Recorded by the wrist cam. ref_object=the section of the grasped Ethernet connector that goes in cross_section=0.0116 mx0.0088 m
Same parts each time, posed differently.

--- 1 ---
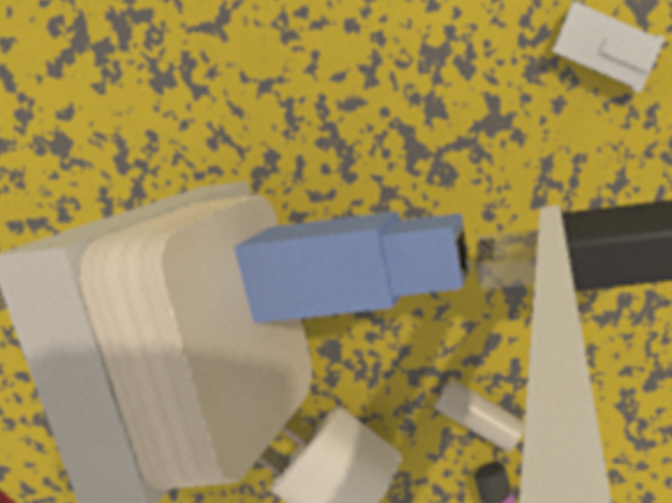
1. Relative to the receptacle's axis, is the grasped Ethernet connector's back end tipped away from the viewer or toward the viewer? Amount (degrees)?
Away, 1.2 degrees

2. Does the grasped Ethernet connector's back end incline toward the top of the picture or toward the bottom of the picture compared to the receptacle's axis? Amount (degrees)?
Down, 0.1 degrees

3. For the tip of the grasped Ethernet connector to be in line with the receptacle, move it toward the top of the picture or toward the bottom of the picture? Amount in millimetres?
Up, 3 mm

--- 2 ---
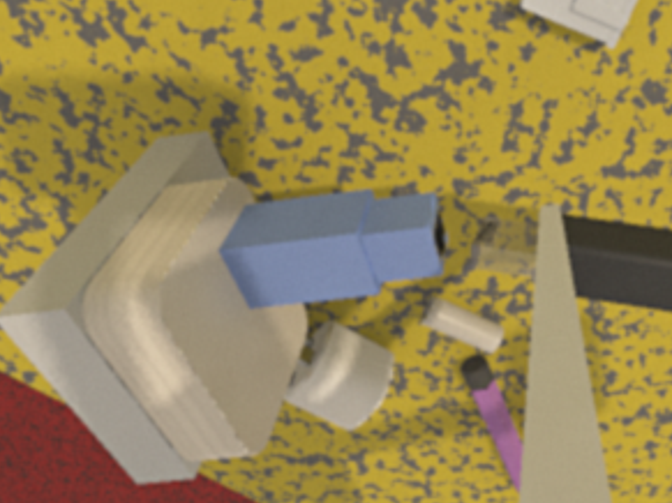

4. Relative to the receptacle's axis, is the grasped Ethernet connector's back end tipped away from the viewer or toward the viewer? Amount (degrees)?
Toward, 3.0 degrees

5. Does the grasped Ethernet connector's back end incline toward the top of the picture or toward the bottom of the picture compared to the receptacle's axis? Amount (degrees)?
Down, 15.1 degrees

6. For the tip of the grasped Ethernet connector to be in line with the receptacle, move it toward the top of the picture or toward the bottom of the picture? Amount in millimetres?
Up, 3 mm

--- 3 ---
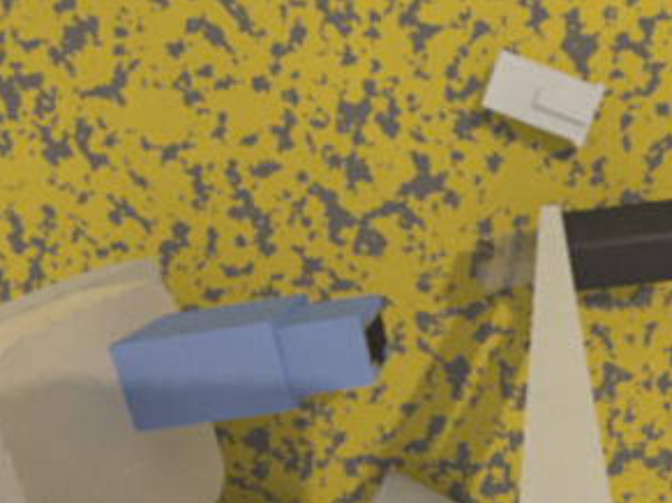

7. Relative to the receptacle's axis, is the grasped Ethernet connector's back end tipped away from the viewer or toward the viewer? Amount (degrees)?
Away, 0.3 degrees

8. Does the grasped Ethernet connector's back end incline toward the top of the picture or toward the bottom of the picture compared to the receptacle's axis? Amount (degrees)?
Down, 2.1 degrees

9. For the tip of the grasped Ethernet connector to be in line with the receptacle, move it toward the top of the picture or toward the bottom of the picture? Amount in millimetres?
Down, 13 mm
